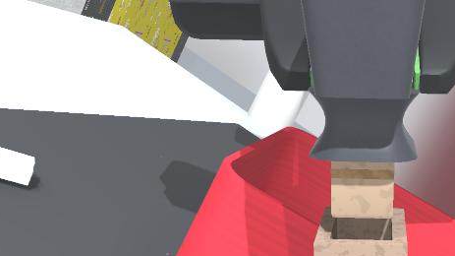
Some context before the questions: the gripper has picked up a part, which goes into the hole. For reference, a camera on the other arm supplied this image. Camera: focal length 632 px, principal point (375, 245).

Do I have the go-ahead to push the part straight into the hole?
Yes. It's lined up and straight, so guide it straight in.
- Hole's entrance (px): (362, 224)
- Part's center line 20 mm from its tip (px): (364, 118)
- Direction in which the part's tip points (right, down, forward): [-0.02, 0.94, 0.34]
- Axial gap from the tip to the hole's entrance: 4.8 mm
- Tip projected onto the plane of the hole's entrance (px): (363, 224)
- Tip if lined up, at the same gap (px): (363, 204)
